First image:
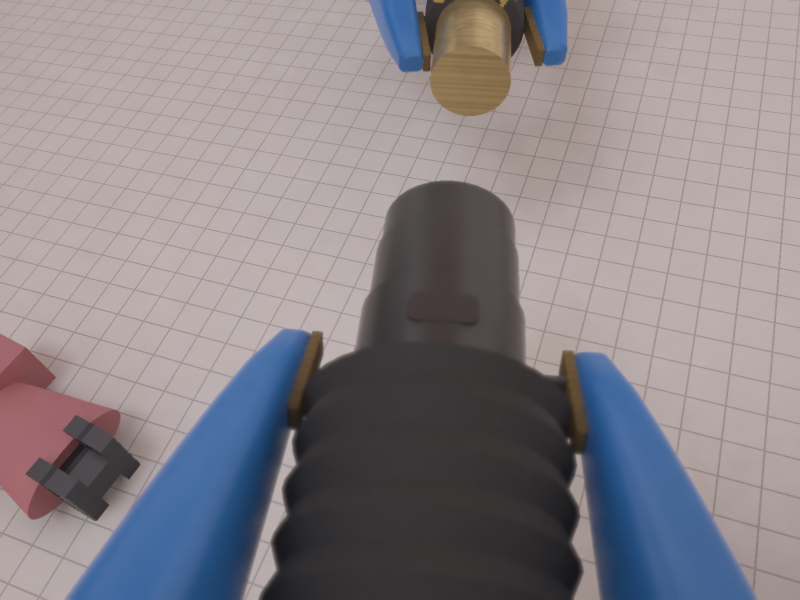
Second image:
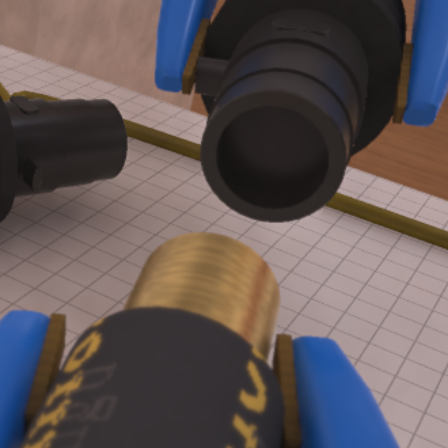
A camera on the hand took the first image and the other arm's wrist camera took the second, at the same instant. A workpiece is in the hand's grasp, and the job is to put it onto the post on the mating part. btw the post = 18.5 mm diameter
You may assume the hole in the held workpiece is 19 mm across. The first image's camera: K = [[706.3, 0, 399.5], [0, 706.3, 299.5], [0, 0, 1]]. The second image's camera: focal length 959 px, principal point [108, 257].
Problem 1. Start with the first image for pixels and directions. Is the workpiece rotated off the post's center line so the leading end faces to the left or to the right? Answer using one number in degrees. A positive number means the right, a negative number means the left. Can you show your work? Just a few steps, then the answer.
Leading end at [449, 228]
50 mm back along its center line: [431, 472]
If it were straight, that would be at [431, 472]
The difference has a component of 0.0 px to the left
At about 6.82 px/mm, that's 0.0 / 6.82 = 0.0 mm
Its tail end leans asin(0.0 / 50) = 0° that way
Answer: 0
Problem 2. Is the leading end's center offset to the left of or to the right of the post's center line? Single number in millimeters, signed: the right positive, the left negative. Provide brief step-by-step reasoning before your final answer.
Leading end at [449, 228], post at [470, 82]
Gap along the axis ≈ 46.1 mm
Pushed straight on, it lands at [459, 85]
Its miss has a component of 10.0 px to the left
Scale that way ≈ 4.35 px/mm
Offset = 10.0 / 4.35 = 2.3 mm
Answer: -2.3
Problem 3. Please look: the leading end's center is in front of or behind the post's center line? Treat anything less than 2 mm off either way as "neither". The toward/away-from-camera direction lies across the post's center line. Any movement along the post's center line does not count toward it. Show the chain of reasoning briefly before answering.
The first image: leading end at [449, 228], post at [470, 82]
The second image: leading end at [271, 158], post at [208, 294]
Let g be the gap along the axis, d the offset away from the first image's camera, and s the offset to the right in the first image
s ≈ -2.3 mm
In the first image it looks 26.7 mm out along the axis: 0.56 g + 0.83 d + 0.01 s = 26.7
In the second image it looks 25.3 mm out along the axis: 0.56 g - 0.82 d - 0.15 s = 25.3
Solving: g = 46.1 mm, d = 1.1 mm
Answer: neither
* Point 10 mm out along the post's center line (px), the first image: [468, 109]
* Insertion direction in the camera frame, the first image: [0.10, -0.78, 0.62]
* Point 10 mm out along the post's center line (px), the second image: [221, 256]
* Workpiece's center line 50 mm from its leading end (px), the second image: [302, 62]
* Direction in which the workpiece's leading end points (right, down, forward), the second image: [-0.27, 0.50, -0.83]
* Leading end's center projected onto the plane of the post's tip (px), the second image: [225, 304]
